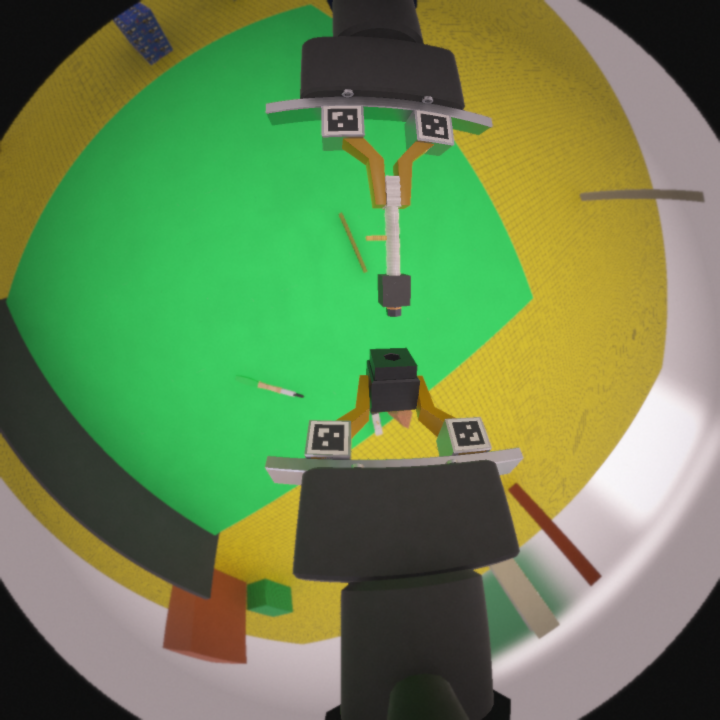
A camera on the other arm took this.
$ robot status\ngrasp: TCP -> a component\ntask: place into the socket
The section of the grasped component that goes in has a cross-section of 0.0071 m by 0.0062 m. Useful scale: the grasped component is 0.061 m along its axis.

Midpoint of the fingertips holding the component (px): (390, 206)
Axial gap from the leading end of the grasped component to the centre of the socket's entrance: 19.9 mm

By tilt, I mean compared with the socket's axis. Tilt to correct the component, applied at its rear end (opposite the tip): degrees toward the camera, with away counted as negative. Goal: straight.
2°

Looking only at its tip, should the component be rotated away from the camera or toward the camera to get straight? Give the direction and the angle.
Away from the camera, 2°
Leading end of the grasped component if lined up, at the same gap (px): (394, 316)
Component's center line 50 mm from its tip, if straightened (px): (396, 202)
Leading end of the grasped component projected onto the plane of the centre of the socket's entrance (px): (391, 355)

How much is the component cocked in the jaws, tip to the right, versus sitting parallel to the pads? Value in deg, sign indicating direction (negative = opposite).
0
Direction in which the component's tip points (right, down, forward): [0.04, 0.92, 0.39]

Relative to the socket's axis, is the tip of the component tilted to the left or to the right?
Right

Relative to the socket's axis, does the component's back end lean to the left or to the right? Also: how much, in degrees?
Left, 2°
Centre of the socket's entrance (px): (392, 356)
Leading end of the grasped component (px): (393, 315)

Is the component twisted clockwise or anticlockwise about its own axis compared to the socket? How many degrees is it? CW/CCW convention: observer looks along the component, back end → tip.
Hard to tell from this view: probably between 8° clockwise and 22° anticlockwise. I'd look again from closer, or from another side.
